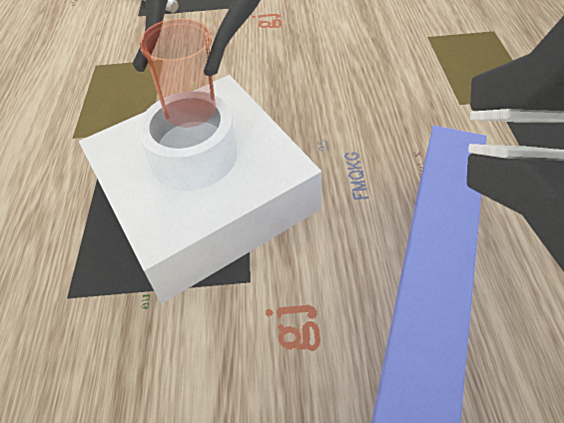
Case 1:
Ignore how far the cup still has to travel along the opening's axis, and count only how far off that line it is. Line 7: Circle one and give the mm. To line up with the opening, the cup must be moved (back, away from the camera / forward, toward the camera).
Forward, toward the camera, 8.1 mm

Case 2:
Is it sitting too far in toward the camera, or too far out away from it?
Too far out away from it

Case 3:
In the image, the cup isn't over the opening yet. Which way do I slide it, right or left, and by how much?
Left, 4.1 mm

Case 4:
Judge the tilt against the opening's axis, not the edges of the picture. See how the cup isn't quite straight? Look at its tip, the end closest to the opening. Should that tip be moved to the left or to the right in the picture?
Right
